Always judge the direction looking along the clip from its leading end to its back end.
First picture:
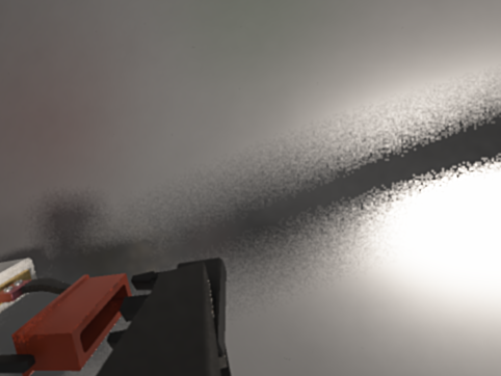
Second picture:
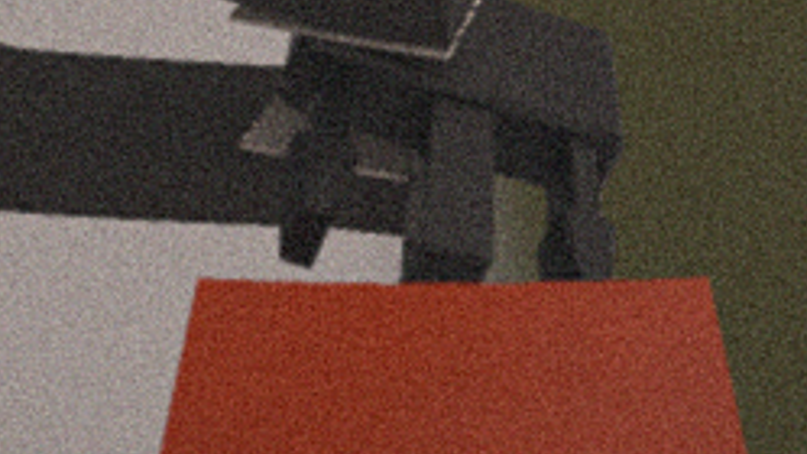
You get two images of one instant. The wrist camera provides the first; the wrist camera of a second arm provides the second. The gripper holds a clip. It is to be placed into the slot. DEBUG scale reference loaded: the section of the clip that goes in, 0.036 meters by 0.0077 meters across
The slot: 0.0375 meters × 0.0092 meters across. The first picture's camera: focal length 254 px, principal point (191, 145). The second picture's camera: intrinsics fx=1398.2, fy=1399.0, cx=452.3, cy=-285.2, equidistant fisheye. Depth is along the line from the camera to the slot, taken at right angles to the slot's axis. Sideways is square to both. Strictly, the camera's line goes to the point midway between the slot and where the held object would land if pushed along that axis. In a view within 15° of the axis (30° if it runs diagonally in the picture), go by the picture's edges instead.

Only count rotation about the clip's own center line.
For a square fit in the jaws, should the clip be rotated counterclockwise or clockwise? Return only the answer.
counterclockwise
